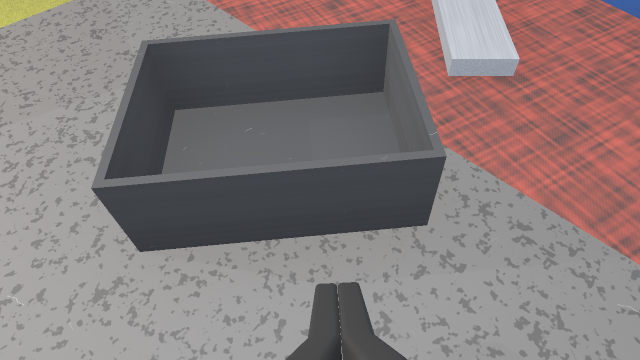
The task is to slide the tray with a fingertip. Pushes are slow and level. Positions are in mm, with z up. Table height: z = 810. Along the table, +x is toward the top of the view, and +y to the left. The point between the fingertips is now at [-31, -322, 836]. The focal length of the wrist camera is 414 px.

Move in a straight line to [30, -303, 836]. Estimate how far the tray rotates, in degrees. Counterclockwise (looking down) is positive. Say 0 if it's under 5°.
0

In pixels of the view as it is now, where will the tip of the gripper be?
[292, 171]

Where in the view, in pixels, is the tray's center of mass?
[277, 136]

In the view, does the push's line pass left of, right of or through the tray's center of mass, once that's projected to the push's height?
Through it
